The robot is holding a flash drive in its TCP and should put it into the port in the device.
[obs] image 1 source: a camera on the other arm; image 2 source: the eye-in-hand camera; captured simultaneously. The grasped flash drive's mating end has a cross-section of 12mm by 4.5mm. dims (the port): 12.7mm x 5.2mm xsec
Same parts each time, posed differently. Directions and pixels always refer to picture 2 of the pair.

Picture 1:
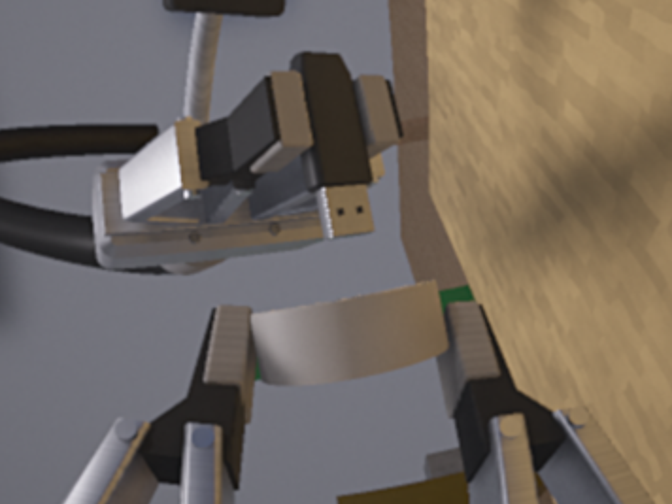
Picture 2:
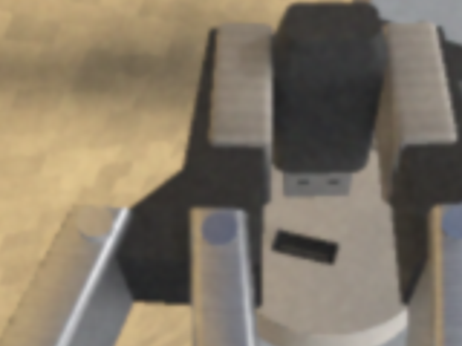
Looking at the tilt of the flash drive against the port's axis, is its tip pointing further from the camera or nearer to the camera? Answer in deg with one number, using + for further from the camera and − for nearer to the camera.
-1
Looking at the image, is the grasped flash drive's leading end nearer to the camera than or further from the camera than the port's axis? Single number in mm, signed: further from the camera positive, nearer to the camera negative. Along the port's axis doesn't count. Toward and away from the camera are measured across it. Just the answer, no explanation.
6
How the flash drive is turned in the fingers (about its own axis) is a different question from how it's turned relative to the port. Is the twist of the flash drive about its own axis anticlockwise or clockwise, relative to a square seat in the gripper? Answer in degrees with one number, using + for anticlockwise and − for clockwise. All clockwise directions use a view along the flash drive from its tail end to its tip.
0
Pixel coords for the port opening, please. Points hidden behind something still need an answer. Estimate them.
[305, 247]
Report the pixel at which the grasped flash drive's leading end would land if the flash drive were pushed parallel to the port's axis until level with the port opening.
[313, 220]

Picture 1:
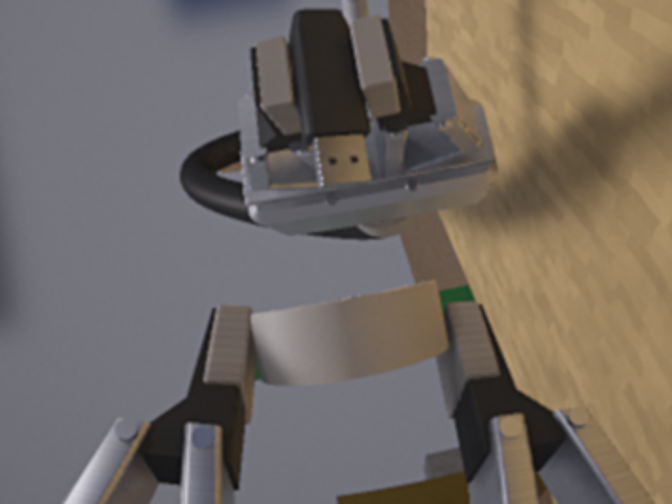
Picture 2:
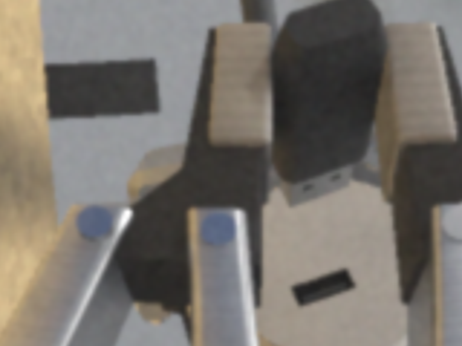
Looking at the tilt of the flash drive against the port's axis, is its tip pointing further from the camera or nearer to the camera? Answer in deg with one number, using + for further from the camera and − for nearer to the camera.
1
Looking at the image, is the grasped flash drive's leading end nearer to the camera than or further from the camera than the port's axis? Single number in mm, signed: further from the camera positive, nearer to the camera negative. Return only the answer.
8
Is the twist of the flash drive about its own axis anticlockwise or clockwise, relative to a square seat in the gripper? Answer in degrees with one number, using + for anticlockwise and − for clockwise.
23
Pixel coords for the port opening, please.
[323, 287]
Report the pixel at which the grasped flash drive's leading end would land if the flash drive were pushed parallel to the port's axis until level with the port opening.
[303, 248]
